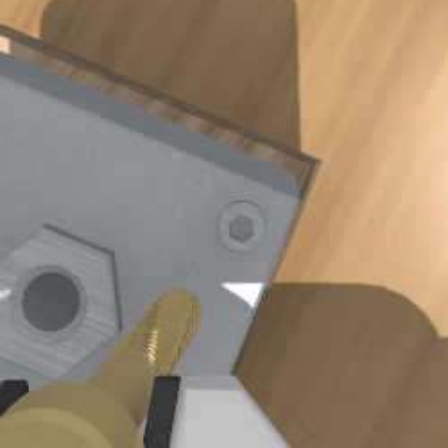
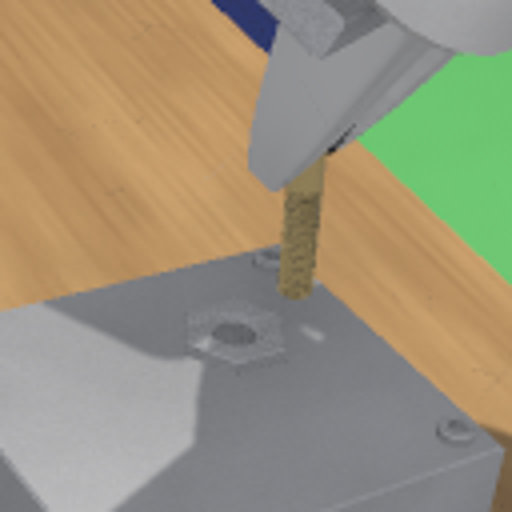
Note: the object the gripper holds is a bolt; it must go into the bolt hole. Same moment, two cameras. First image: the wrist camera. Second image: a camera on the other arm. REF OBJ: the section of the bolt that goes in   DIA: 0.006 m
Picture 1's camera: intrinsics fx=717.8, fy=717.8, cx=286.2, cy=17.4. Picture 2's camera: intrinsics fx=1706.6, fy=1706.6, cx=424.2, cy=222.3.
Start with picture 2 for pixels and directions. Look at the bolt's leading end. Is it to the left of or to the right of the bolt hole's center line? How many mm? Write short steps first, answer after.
Tip at x=294, y=289, bolt hole at x=235, y=328
Gap along the axis ≈ 0.4 mm
Pushed straight in, it lands at x=294, y=291
Its miss has a component of 52.8 px to the right
Scale that way ≈ 6.22 px/mm
Offset = 52.8 / 6.22 = 8.5 mm
So: Right, 8.5 mm
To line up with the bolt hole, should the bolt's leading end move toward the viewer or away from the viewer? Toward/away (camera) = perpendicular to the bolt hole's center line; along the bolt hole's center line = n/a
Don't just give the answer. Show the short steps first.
Picture 2: tip at x=294, y=289, bolt hole at x=235, y=328
Picture 1: tip at x=178, y=313, bolt hole at x=47, y=305
Let g be the gap along the axis, d the offset away from picture 2's camera, and s the offset to the right in picture 2
s ≈ 8.5 mm
In picture 2 it looks 7.6 mm out along the axis: 0.83 g + 0.56 d - 0.01 s = 7.6
In picture 1 it looks -9.6 mm out along the axis: 0.39 g - 0.9 d + 0.22 s = -9.6
Solving: g = 0.5 mm, d = 13.0 mm
So: Toward
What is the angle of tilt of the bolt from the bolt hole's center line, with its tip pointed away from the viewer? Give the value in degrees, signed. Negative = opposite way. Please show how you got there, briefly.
If it were straight, the bolt would be seen about 57° from end-on
It's seen about 53° from end-on
Its rear end leans 57 - 53 = 4° toward the viewer, so its tip points away from the viewer
So: +4
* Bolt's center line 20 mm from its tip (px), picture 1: x=129, y=380
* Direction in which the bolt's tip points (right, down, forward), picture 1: [0.07, 0.10, 0.99]
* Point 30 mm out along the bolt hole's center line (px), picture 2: x=258, y=163
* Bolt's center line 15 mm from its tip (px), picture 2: x=302, y=214
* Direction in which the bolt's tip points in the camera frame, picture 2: [-0.12, 0.82, 0.56]
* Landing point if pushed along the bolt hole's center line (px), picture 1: x=178, y=312
